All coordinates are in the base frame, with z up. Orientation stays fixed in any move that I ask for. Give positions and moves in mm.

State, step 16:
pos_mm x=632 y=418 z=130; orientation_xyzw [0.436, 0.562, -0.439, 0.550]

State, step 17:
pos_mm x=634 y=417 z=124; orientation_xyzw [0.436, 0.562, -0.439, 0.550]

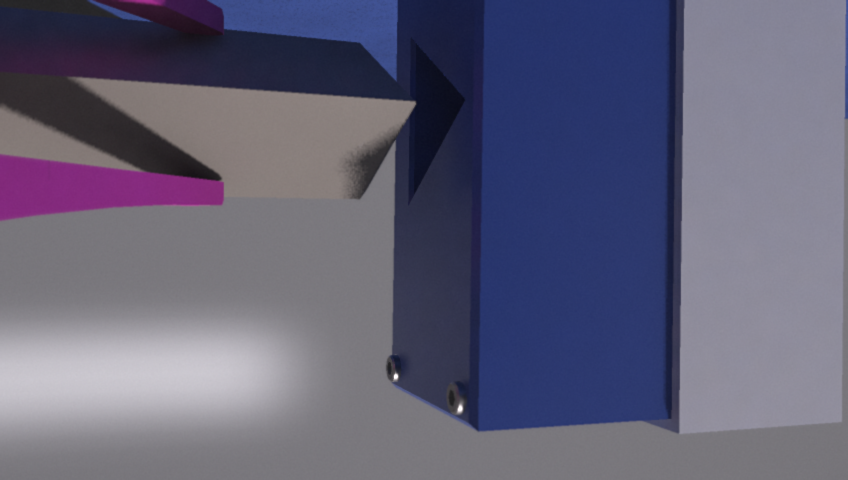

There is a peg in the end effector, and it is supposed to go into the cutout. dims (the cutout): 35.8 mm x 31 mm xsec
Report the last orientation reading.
[0.436, 0.562, -0.439, 0.550]
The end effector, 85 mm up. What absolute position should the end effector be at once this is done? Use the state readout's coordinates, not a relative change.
x=634 y=417 z=209
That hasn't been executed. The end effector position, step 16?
x=632 y=418 z=130
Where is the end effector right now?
x=634 y=417 z=124
